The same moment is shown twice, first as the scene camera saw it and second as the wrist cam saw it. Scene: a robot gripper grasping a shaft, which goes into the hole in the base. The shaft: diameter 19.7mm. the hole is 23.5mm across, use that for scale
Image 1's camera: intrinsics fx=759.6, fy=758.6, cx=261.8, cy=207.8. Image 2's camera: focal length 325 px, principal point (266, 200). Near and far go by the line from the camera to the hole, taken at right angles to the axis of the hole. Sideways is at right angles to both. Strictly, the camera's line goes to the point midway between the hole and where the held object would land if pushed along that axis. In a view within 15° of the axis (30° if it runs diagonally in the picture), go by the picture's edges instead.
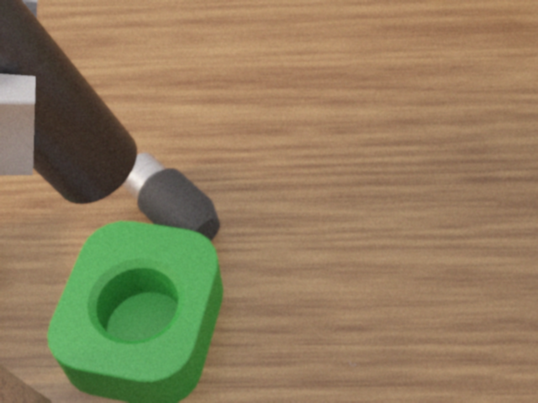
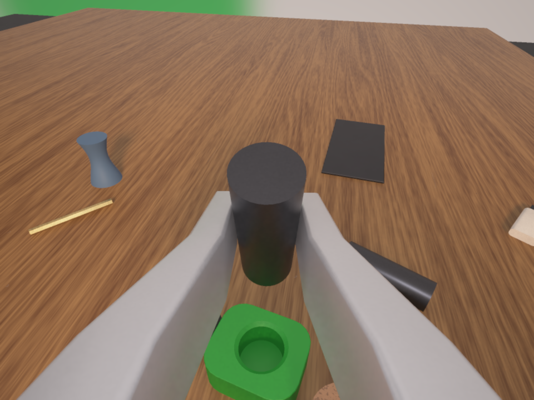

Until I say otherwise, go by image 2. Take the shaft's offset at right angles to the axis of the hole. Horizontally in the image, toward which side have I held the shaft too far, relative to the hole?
The right.

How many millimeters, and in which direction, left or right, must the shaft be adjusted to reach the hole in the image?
1.8 mm, left

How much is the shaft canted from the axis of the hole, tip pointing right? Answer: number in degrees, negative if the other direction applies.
1

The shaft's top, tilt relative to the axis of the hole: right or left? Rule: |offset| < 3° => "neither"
neither

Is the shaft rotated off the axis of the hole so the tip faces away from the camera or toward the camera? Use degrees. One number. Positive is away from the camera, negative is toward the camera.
18

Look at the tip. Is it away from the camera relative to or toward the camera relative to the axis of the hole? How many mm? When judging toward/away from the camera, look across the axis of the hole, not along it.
away, 2.6 mm

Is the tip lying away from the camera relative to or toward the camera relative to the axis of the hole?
away

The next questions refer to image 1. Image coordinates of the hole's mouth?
(136, 299)

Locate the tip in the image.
(96, 165)

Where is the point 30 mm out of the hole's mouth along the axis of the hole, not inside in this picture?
(114, 241)

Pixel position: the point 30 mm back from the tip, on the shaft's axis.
(12, 73)

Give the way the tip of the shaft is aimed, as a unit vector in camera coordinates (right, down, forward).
[0.34, 0.52, 0.78]

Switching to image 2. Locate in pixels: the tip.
(266, 261)

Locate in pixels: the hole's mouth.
(261, 345)

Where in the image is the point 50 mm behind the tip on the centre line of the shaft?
(266, 187)

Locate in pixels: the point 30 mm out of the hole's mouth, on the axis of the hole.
(261, 312)

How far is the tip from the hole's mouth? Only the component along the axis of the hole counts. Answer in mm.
61.6 mm

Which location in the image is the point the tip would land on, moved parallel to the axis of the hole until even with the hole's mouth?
(265, 340)

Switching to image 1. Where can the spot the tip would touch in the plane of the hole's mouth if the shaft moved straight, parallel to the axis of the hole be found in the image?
(145, 303)
